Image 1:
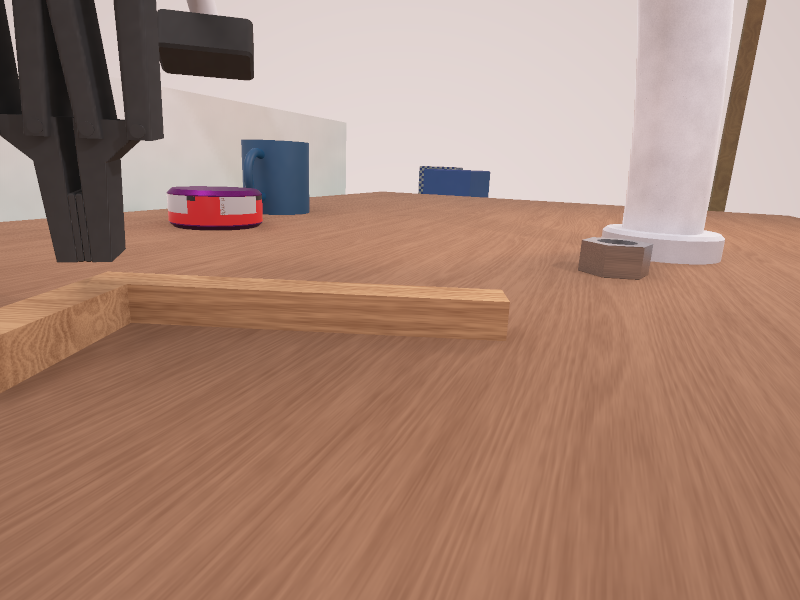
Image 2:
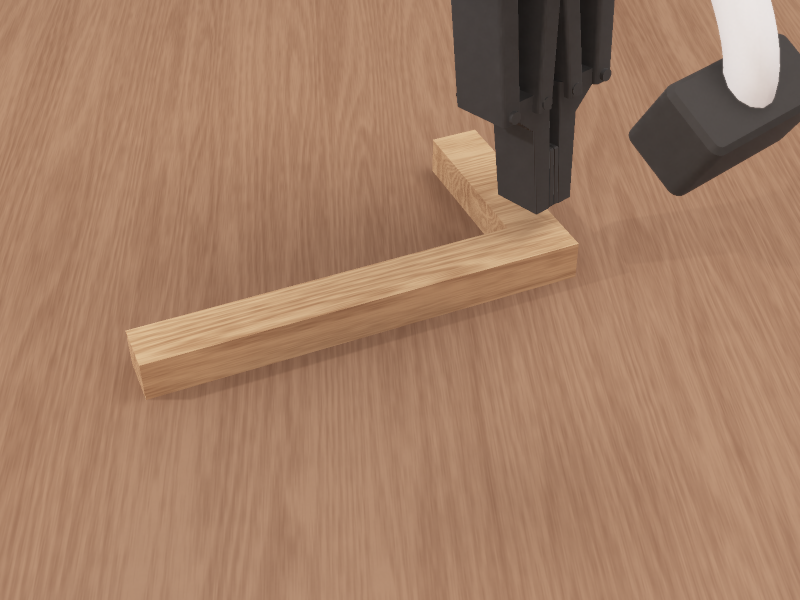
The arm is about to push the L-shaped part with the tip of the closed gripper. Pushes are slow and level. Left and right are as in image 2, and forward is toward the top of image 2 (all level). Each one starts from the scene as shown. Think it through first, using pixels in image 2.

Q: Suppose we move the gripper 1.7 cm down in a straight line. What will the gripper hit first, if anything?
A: Path of the gripper's tip: (533, 195) to (531, 232)
Height above the table: 2.6 cm to 0.9 cm
After 1.1 cm, a finger hits the L-shaped part at (514, 208).
Answer: The L-shaped part

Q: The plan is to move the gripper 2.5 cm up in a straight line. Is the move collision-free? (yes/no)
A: Path of the gripper's tip: (533, 195) to (537, 138)
Height above the table: 2.6 cm to 5.1 cm
Nothing is in the way.
Answer: yes

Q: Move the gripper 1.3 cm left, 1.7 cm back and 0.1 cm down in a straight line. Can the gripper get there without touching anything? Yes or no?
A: Path of the gripper's tip: (533, 195) to (502, 226)
Height above the table: 2.6 cm to 2.5 cm
Nothing is in the way.
Answer: Yes

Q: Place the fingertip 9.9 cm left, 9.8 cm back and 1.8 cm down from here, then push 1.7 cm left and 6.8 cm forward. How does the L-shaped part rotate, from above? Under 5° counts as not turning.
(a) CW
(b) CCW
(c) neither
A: Center of mass: (402, 267)
Path: (246, 420) to (216, 287)
Looking along the push, its line passes 6.8 cm left of the center of mass.
Pushing on the left turns it clockwise.
Answer: a

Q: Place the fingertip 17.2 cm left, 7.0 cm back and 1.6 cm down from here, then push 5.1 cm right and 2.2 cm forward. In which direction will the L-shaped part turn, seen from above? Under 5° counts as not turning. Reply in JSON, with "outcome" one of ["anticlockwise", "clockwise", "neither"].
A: Center of mass: (402, 267)
Path: (36, 358) to (197, 314)
Looking along the push, its line passes 0.1 cm left of the center of mass.
That leaves almost no lever to turn it.
Answer: {"outcome": "neither"}
